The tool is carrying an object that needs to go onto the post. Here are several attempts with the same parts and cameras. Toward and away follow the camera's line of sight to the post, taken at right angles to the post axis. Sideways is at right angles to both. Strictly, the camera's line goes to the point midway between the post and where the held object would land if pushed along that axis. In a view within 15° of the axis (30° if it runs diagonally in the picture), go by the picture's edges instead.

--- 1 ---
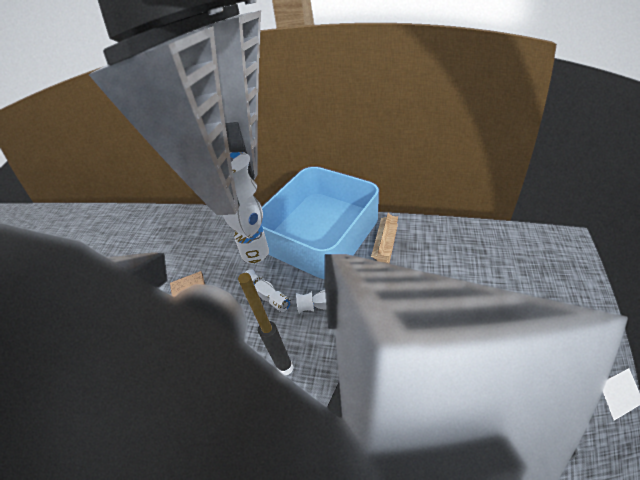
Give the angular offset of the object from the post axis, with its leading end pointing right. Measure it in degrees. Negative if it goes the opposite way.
-1
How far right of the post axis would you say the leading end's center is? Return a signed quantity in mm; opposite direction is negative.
11.4
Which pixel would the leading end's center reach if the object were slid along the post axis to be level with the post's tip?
(262, 272)

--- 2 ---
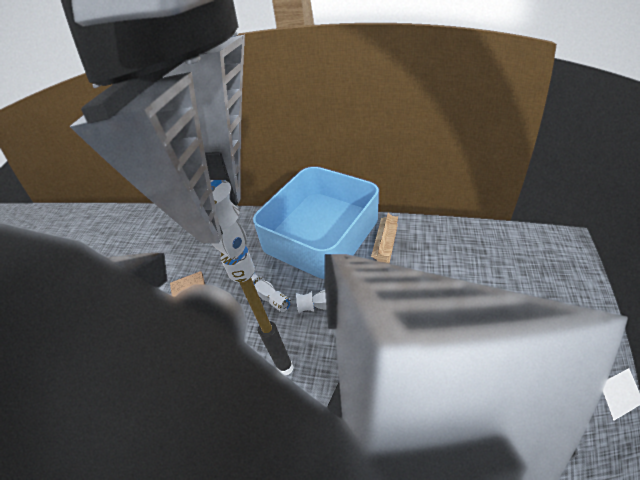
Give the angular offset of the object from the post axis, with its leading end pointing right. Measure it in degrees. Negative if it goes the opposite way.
0
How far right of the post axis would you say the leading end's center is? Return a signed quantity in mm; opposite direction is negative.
0.0
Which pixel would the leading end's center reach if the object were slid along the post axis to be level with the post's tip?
(244, 277)

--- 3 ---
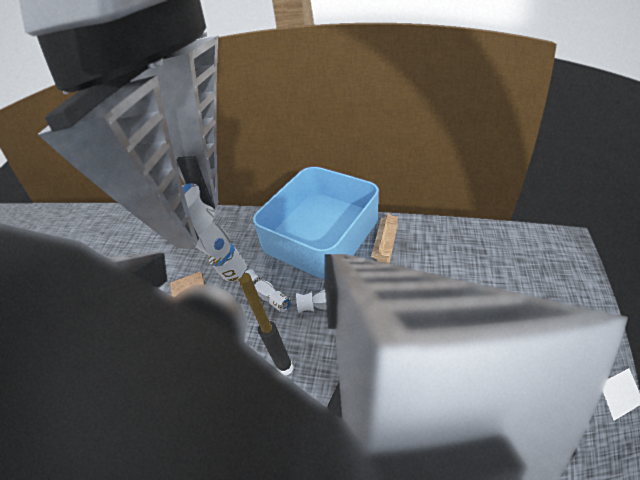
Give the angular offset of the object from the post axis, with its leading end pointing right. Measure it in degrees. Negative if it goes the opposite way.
10
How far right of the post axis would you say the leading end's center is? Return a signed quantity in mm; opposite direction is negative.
-3.6
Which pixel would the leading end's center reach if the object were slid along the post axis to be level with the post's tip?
(238, 280)

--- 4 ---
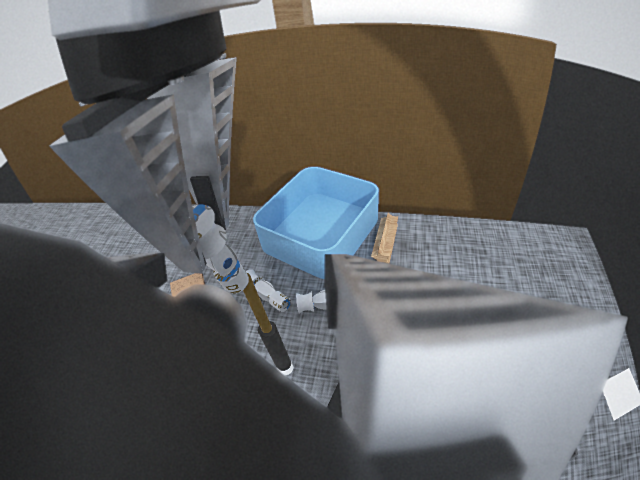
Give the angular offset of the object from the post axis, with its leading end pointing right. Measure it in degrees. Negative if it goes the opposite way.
6
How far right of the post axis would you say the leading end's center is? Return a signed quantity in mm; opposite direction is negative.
-5.6
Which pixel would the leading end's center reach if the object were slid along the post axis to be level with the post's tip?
(236, 283)

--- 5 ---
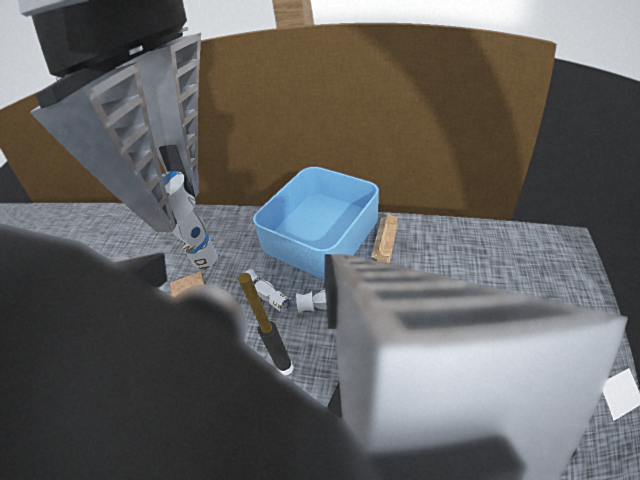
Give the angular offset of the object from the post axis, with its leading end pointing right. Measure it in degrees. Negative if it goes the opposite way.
2
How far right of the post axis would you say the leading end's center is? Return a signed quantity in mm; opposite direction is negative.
-16.7
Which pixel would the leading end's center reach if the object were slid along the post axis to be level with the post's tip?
(212, 272)

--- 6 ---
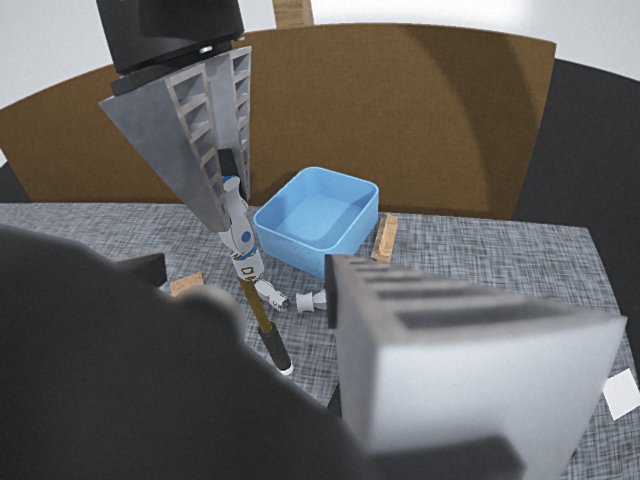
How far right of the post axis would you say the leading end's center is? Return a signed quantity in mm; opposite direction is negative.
5.6
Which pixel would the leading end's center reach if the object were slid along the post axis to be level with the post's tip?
(251, 272)

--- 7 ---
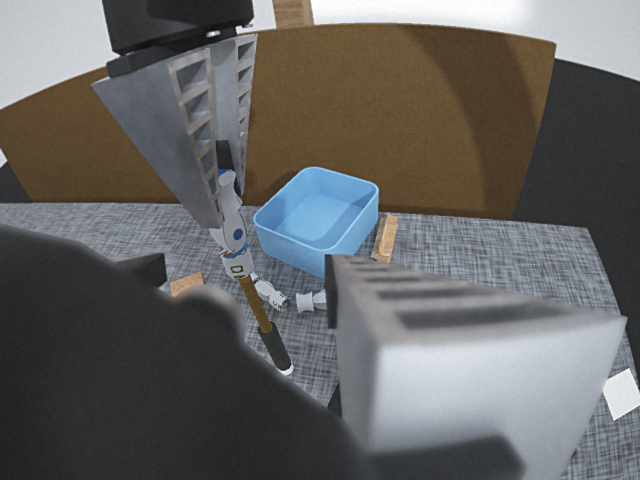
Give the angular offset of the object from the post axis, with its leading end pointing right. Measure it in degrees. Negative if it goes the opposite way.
-5
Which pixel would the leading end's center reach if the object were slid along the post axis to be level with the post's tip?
(244, 279)

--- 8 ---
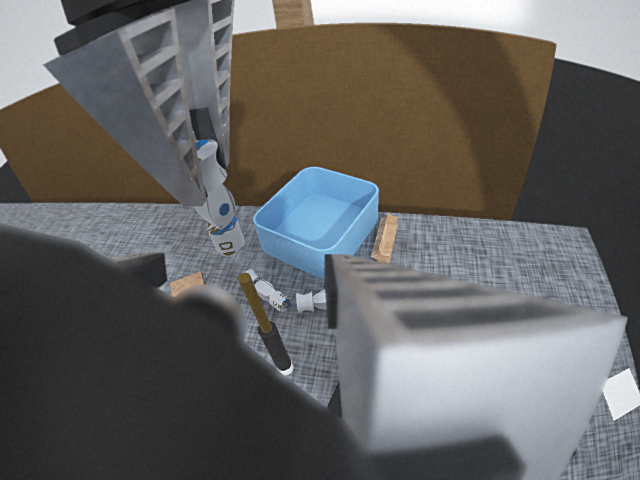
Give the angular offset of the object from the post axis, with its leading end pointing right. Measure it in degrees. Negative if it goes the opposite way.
0
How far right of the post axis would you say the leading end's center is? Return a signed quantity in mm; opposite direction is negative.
0.0
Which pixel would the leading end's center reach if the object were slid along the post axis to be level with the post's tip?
(244, 277)
